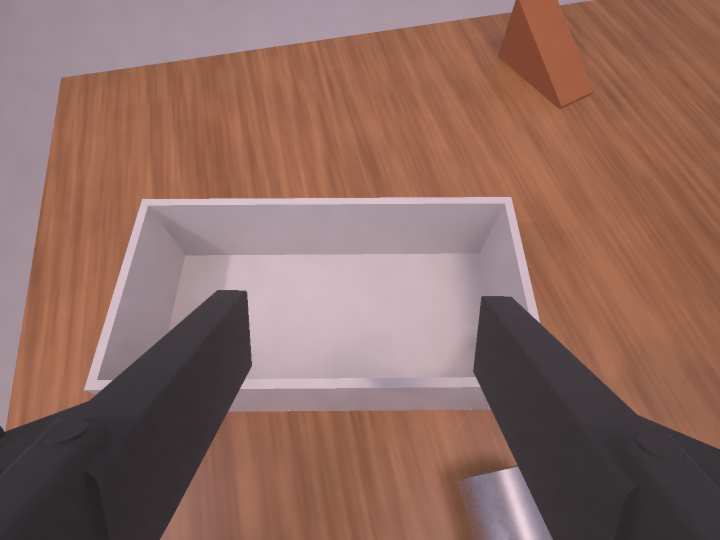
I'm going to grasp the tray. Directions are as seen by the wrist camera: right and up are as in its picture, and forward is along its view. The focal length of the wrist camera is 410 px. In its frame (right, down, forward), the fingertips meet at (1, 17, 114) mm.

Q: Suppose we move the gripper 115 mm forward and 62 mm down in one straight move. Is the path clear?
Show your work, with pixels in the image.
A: Path of the gripper's tip: (363, 332) to (361, 411)
Height above the table: 113 mm to -18 mm
After 56 mm, a finger hits the tray at (262, 388).
Answer: No.

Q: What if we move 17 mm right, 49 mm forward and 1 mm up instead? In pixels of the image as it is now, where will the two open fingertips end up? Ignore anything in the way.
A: (324, 310) and (483, 314)

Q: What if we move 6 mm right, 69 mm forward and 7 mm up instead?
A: (305, 292) and (447, 295)

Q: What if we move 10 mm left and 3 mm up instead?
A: (214, 317) and (441, 322)

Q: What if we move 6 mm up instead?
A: (249, 309) and (477, 314)

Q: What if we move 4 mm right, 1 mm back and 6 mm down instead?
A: (263, 351) and (492, 357)

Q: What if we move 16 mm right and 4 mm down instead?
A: (308, 342) and (536, 348)

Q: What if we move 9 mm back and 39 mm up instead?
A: (240, 181) and (487, 186)

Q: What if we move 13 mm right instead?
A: (295, 330) and (522, 335)
